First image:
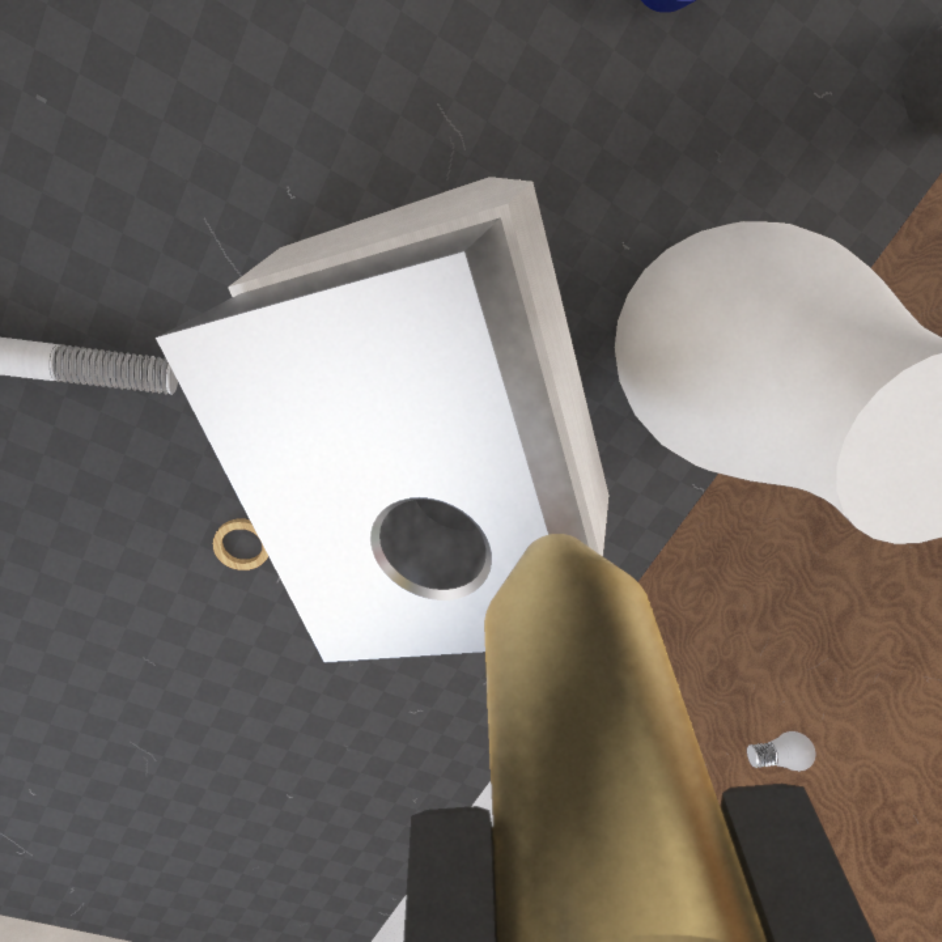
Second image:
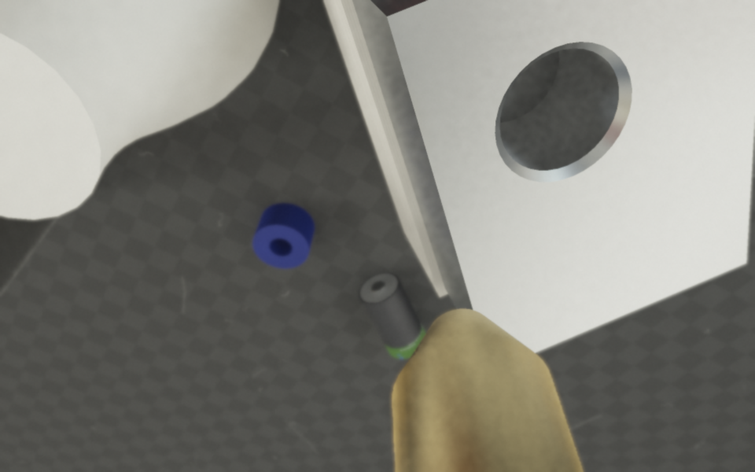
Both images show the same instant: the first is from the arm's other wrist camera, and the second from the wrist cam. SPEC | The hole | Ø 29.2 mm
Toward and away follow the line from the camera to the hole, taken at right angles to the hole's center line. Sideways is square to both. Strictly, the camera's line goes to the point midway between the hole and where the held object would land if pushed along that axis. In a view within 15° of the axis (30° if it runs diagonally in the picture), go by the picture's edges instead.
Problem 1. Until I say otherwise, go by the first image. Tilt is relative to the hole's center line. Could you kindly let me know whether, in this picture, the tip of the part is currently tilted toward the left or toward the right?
The tip is tilted toward the left.
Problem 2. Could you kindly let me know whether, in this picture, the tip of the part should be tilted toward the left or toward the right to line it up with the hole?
The tip should be tilted toward the right.
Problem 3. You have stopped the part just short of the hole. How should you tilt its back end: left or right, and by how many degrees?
Left, 14°
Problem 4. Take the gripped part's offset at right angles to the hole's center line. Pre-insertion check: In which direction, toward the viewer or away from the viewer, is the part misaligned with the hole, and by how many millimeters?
Toward the viewer, 36.1 mm
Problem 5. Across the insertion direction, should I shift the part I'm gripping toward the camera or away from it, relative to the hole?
I should shift it away from the camera.
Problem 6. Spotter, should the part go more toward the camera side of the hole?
No
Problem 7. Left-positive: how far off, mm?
-26.5 mm
